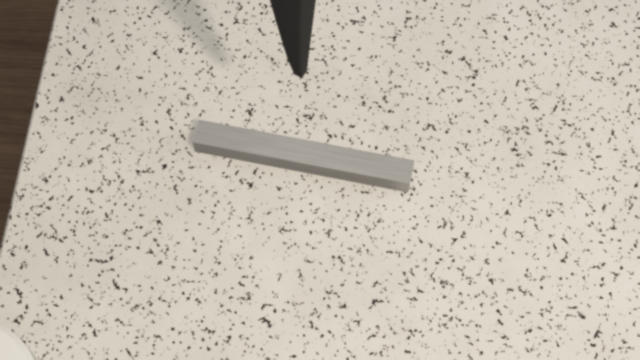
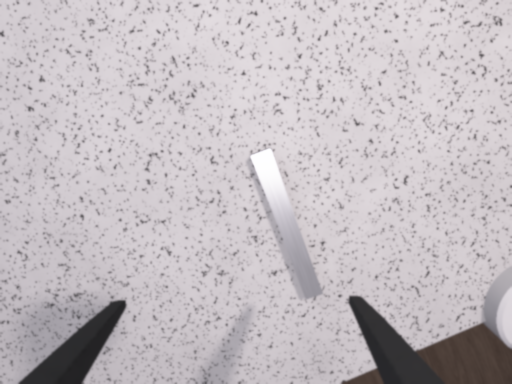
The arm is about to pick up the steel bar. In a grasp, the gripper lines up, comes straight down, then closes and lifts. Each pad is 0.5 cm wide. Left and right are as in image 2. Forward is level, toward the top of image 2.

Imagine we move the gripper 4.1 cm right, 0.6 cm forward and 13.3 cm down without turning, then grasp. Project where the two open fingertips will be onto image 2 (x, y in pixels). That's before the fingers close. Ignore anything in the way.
(234, 208) and (355, 206)

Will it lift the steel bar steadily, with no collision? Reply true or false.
true

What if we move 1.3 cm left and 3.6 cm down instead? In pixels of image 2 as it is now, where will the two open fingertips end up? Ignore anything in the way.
(128, 267) and (308, 263)

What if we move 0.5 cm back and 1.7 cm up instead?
(112, 336) and (358, 331)
